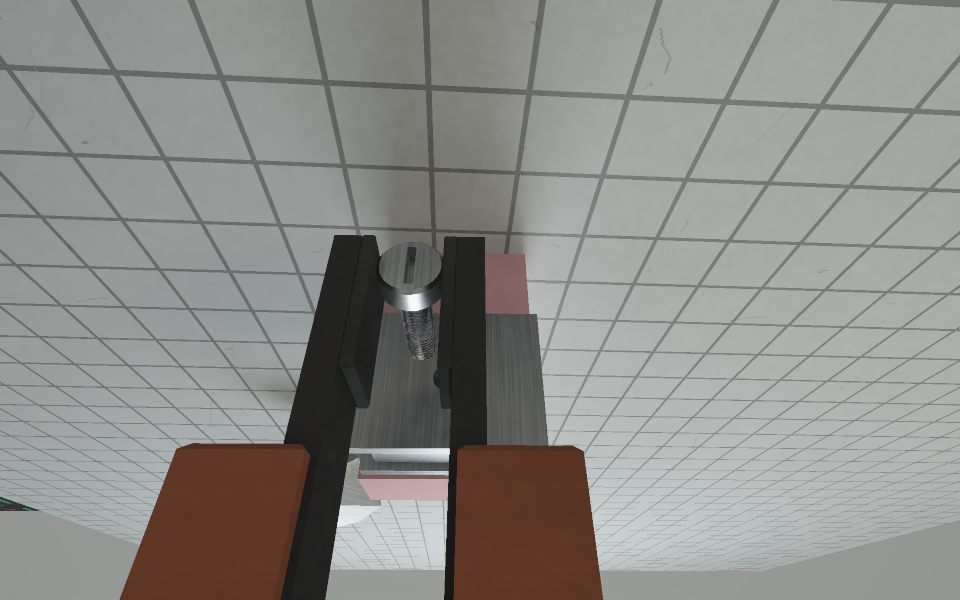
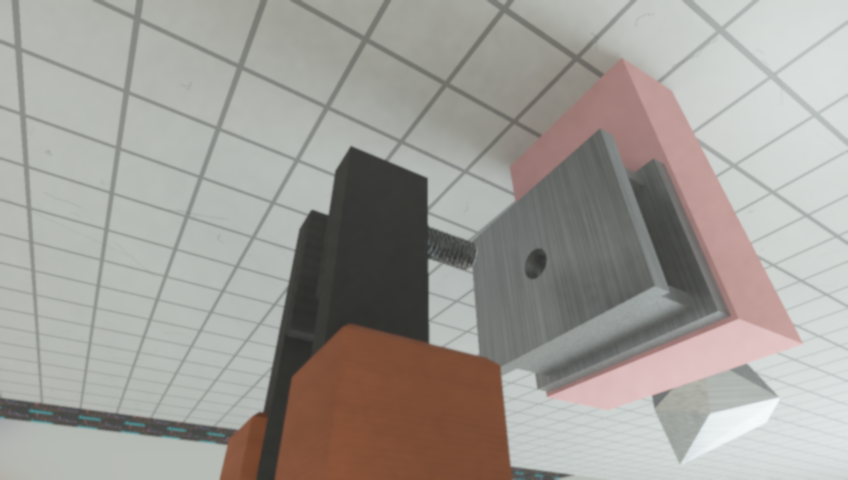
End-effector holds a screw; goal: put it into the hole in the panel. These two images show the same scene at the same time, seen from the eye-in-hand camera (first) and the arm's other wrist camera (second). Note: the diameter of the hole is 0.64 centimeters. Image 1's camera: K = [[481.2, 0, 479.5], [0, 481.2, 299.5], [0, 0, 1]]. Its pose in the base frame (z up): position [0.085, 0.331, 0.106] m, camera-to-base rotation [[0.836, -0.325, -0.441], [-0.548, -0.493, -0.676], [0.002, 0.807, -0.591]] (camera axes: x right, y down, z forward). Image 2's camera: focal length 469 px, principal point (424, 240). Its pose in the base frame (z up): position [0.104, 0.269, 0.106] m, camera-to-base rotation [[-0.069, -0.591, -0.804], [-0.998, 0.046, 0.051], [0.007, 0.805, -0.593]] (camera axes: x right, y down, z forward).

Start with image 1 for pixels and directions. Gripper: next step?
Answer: Move the screw 5 mm right and 1 mm closer to the camera. Then push it straight in.
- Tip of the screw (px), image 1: (422, 348)
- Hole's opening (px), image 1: (446, 377)
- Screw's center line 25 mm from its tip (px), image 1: (411, 272)
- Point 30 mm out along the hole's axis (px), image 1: (441, 300)
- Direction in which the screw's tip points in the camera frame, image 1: [-0.02, 0.59, 0.81]
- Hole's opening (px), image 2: (535, 263)
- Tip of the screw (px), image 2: (469, 256)
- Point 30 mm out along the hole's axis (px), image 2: (402, 215)
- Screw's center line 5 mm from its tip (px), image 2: (447, 249)
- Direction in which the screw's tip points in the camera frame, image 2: [0.86, 0.30, 0.41]
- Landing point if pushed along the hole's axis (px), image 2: (519, 274)
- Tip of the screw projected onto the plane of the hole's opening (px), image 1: (426, 376)
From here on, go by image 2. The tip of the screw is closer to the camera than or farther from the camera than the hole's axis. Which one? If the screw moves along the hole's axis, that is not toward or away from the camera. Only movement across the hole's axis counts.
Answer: Farther
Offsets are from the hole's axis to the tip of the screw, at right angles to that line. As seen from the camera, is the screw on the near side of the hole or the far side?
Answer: far
